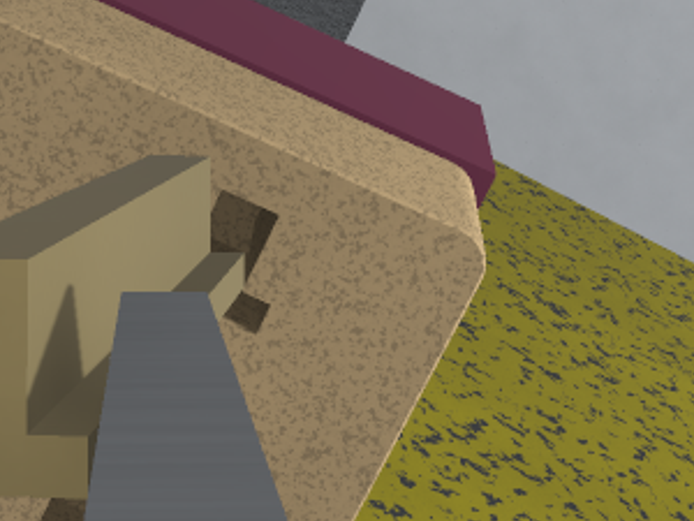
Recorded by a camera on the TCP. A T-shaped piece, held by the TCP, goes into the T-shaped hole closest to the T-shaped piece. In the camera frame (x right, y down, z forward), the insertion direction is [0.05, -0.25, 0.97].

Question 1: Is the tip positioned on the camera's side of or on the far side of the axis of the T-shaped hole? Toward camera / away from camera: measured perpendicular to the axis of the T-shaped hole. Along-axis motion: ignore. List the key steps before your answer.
Tip at (179, 220), T-shaped hole at (224, 256)
Gap along the axis ≈ 10.1 mm
Pushed straight in, it lands at (188, 191)
Its miss has a component of 53.9 px towards the camera
Scale that way ≈ 7.72 px/mm
Offset = 53.9 / 7.72 = 7.0 mm
Answer: Camera's side
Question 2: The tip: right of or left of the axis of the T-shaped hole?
Left
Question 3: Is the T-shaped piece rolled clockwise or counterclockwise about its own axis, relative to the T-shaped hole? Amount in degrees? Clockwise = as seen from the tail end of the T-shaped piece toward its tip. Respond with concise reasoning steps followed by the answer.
Across its tip, its midline runs from (179, 285) to (180, 155)
Matched to the T-shaped hole, that would run from (152, 278) to (207, 162)
So it's rolled about 25° counterclockwise
Answer: 25° counterclockwise
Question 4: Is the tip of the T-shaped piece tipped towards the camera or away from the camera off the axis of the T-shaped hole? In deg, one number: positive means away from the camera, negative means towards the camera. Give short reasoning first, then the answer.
Tip at (179, 220)
50 mm back along its center line: (93, 285)
If it were straight, that would be at (119, 421)
The difference has a component of 118.1 px towards the camera
At about 10.6 px/mm, that's 118.1 / 10.6 = 11.1 mm
Its tail end leans asin(11.1 / 50) = 13° that way, so its tip points away from the camera
Answer: 13
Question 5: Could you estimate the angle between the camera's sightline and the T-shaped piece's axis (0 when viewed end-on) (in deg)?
11
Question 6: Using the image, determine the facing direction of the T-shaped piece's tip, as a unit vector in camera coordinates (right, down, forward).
[0.09, -0.01, 1.00]
